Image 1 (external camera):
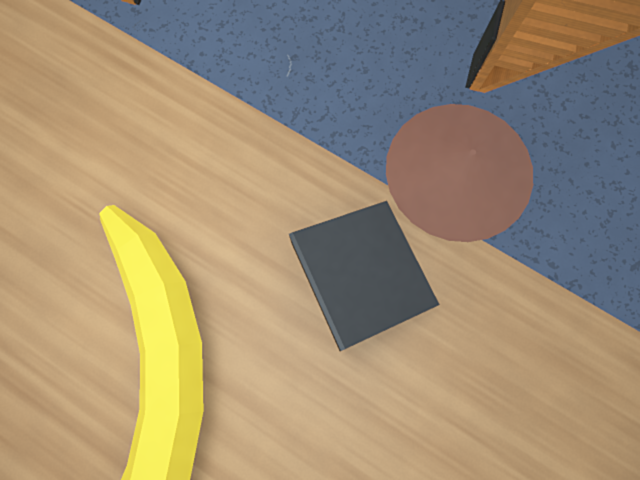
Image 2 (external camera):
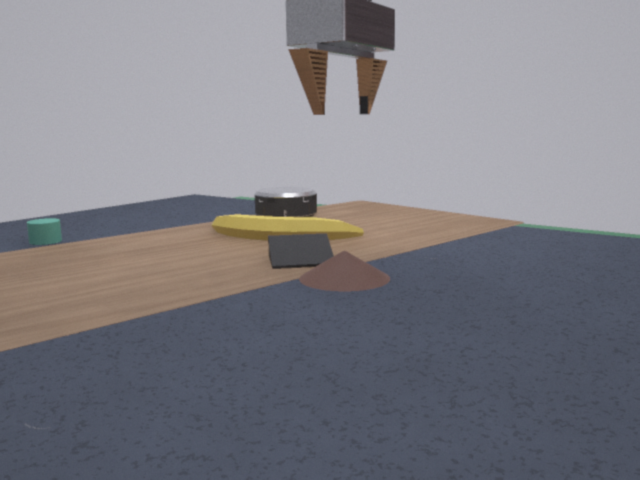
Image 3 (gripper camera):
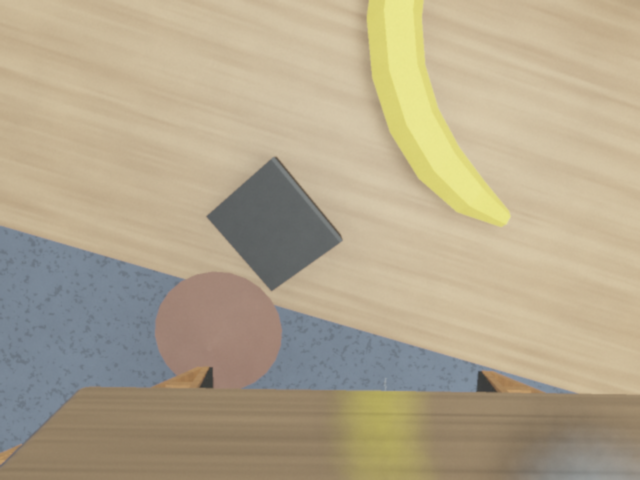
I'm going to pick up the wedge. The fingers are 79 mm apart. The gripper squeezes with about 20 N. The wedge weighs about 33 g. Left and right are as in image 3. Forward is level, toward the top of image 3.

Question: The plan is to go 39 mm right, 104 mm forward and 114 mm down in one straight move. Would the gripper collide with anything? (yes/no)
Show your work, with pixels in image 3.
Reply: Path of the gripper's tip: (345, 382) to (409, 83)
Height above the table: 135 mm to 21 mm
Nothing is in the way.
Answer: no
